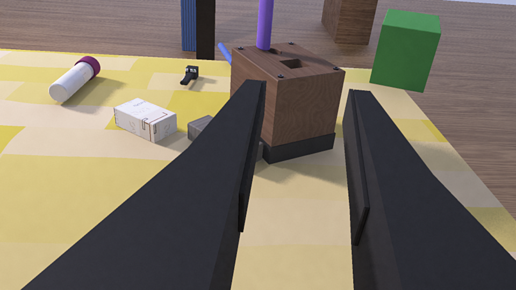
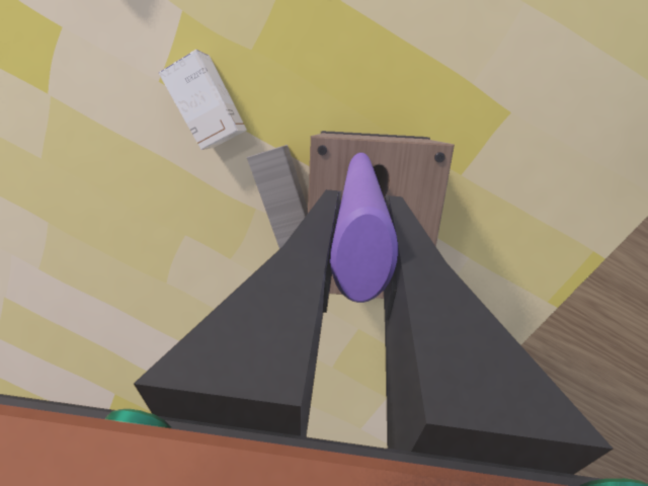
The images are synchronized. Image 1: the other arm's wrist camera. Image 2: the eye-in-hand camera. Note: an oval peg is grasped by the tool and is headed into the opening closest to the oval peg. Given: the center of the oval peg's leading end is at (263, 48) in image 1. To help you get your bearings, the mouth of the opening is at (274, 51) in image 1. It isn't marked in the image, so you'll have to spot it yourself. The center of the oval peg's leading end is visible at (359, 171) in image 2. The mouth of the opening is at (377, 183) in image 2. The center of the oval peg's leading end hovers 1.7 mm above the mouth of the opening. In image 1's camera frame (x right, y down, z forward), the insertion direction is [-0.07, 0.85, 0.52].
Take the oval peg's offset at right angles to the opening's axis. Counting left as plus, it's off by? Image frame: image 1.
9.7 mm

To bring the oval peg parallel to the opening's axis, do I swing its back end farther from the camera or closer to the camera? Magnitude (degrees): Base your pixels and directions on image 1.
0°

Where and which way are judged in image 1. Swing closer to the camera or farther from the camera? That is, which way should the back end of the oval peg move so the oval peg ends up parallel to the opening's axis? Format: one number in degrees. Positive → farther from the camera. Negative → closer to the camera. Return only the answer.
0
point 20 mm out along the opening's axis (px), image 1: (276, 26)
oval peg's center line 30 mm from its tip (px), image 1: (265, 11)
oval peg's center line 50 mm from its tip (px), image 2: (360, 194)
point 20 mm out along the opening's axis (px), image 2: (380, 192)
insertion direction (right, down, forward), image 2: [0.09, -0.34, 0.94]
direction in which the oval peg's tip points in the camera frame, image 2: [0.10, -0.34, 0.94]
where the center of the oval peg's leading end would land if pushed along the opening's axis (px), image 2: (359, 170)
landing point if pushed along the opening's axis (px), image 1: (262, 50)
